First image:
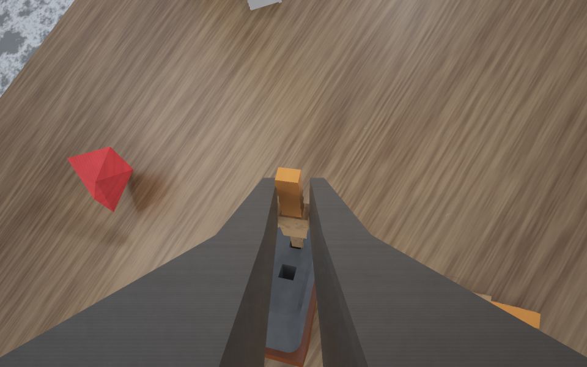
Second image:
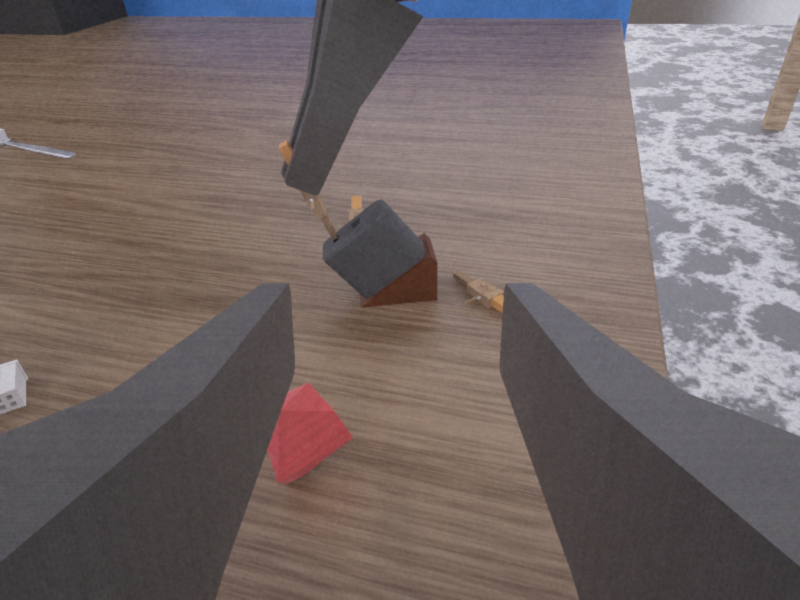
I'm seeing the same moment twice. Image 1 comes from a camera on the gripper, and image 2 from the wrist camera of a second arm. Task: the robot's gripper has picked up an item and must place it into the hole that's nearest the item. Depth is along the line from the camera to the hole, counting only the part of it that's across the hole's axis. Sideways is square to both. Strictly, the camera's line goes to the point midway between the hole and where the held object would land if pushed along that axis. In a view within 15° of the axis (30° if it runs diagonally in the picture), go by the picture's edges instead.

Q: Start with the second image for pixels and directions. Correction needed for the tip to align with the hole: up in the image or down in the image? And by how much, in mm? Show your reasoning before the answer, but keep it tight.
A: Tip at (335, 237), hole at (336, 239)
Gap along the axis ≈ 0.4 mm
Pushed straight in, it lands at (335, 238)
Its miss has a component of 0.7 px up in the image
Scale that way ≈ 1.94 px/mm
Offset = 0.7 / 1.94 = 0.4 mm
Final answer: down, 0.4 mm
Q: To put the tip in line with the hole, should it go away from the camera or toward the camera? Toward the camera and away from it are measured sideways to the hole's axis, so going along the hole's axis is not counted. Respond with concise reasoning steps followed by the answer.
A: The second image: tip at (335, 237), hole at (336, 239)
The first image: tip at (298, 244), hole at (295, 245)
Let g be the gap along the axis, d the offset away from the second image's camera, and s the offset downward in the second image
s ≈ -0.4 mm
In the second image it looks 0.8 mm out along the axis: 0.93 g + 0.38 d = 0.8
In the first image it looks 1.1 mm across the axis (right is positive): 0.99 d - 0.11 s = 1.1
Solving: g = 0.4 mm, d = 1.1 mm
Final answer: toward
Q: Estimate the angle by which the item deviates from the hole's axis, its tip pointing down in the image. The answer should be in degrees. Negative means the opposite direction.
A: 15
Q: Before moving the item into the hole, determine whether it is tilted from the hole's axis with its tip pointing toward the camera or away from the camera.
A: away
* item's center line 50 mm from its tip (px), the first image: (289, 182)
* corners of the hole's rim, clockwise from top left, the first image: (290, 240), (302, 242), (300, 249), (288, 247)
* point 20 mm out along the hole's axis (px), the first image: (295, 213)
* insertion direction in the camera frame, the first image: [0.01, 0.73, 0.68]
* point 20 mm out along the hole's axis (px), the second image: (308, 213)
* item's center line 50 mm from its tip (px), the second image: (287, 152)
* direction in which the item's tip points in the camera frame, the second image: [0.38, 0.73, 0.56]
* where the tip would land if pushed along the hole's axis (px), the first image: (298, 245)
